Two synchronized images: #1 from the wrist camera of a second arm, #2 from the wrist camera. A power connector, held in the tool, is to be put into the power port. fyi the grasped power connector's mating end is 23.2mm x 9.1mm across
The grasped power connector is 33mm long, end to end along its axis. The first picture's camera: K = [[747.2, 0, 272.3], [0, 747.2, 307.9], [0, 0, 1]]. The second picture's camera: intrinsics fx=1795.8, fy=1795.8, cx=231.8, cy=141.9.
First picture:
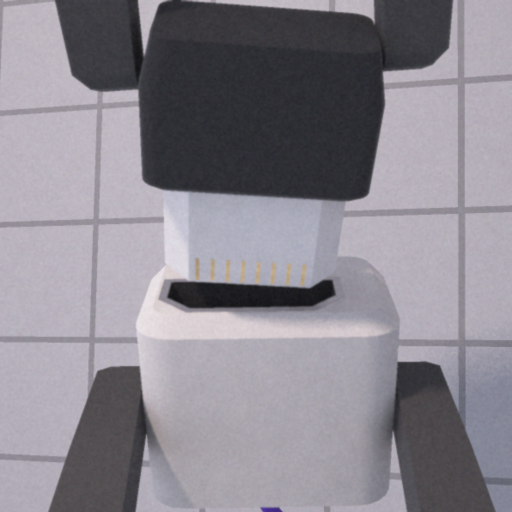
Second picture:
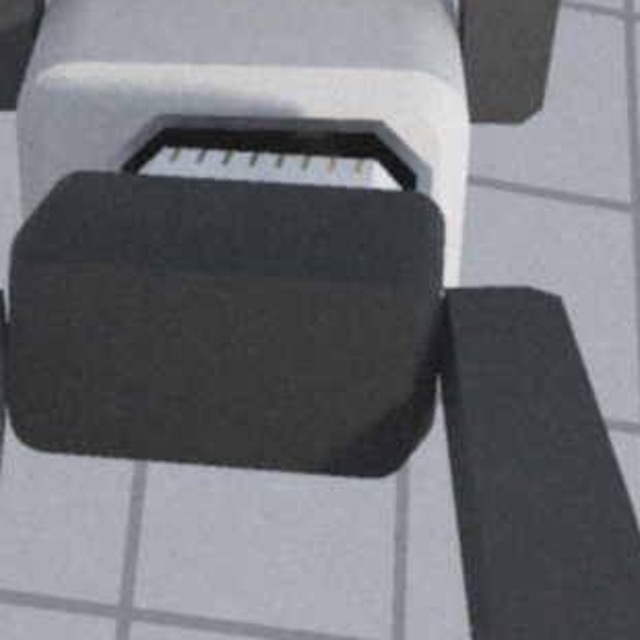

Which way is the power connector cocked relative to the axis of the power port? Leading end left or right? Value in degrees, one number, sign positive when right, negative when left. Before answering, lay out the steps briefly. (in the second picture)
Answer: Leading end at (267, 209)
30 mm back along its center line: (214, 353)
If it were straight, that would be at (252, 467)
The difference has a component of 44.1 px left
At about 16.13 px/mm, that's 44.1 / 16.13 = 2.7 mm
Its rear end leans asin(2.7 / 30) = 5° that way, so its leading end points right
So: 5
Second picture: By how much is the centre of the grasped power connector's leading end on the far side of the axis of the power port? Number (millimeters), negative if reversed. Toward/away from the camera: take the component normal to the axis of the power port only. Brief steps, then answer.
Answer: The second picture: leading end at (267, 209), power port at (268, 180)
The first picture: leading end at (250, 265), power port at (251, 294)
Let g be the gap along the axis, d the offset away from the second picture's camera, and s the offset to the right in the second picture
s ≈ 0.1 mm
In the second picture it looks 2.3 mm out along the axis: 0.53 g + 0.85 d = 2.3
In the first picture it looks 4.0 mm out along the axis: 0.92 g + 0.4 d + 0.02 s = 4.0
Solving: g = 4.3 mm, d = 0.0 mm
So: 0.0
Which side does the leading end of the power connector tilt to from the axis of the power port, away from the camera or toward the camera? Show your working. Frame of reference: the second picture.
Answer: If it were straight, the power connector would be seen about 33° from end-on
It's seen about 18° from end-on
Its rear end leans 33 - 18 = 15° toward the camera, so its leading end points away from the camera
So: away
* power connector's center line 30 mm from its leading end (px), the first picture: (264, 50)
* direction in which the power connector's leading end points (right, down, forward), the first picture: [-0.07, 0.76, 0.64]
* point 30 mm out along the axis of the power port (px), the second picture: (253, 423)
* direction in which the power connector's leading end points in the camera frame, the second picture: [0.13, -0.26, 0.96]
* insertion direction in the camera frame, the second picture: [0.05, -0.51, 0.86]
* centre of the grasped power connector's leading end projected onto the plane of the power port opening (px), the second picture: (269, 180)
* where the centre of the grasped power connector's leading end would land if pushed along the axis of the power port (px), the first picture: (251, 294)
